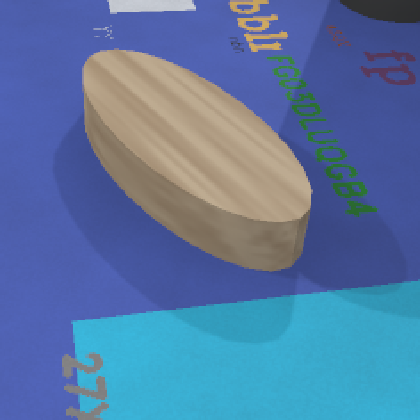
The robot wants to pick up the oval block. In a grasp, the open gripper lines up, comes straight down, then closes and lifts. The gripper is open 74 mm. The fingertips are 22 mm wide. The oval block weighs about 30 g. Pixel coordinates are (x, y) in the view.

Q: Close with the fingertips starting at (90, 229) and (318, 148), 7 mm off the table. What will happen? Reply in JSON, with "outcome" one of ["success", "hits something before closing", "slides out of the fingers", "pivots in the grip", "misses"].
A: {"outcome": "success"}
